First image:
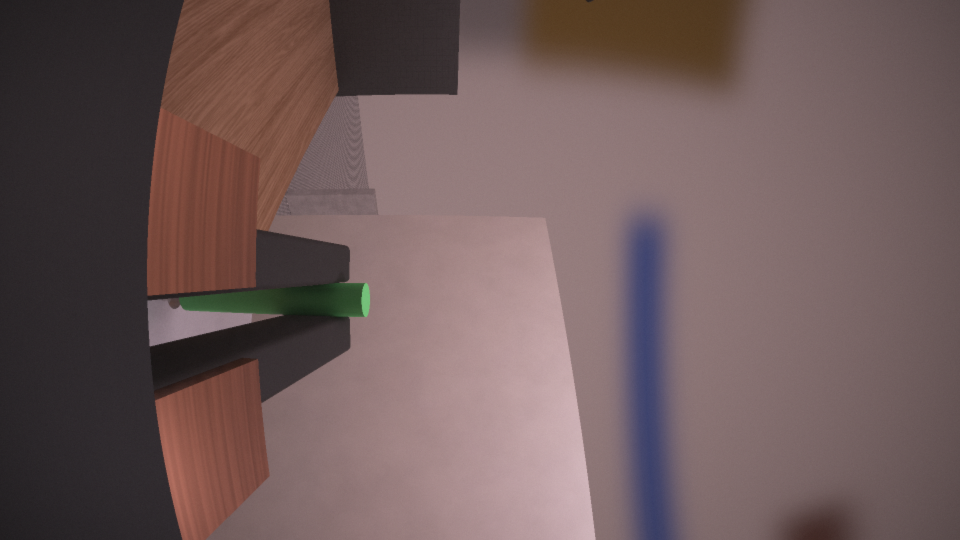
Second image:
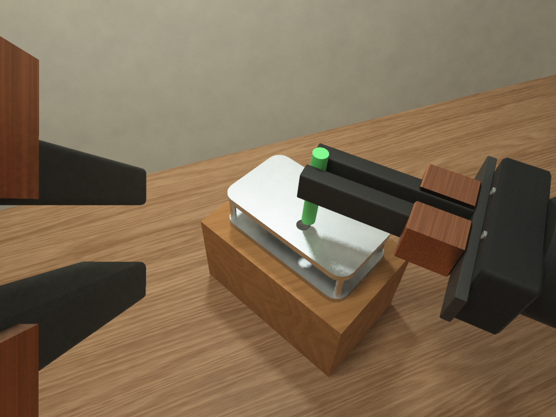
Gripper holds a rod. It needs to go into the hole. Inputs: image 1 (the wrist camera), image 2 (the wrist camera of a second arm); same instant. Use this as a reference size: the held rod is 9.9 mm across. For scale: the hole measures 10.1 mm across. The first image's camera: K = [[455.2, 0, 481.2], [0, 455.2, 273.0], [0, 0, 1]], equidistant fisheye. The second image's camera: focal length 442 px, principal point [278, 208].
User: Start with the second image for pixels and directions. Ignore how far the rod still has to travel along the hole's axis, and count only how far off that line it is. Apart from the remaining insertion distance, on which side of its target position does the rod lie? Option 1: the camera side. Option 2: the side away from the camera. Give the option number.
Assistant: 1

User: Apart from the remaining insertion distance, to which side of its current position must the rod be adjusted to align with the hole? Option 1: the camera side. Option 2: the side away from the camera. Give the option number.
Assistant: 2

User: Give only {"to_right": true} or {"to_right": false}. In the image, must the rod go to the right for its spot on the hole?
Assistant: {"to_right": false}

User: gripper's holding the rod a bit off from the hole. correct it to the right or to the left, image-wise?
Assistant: to the left

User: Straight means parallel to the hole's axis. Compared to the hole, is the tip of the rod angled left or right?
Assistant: Left.

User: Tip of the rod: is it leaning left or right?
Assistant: Left.
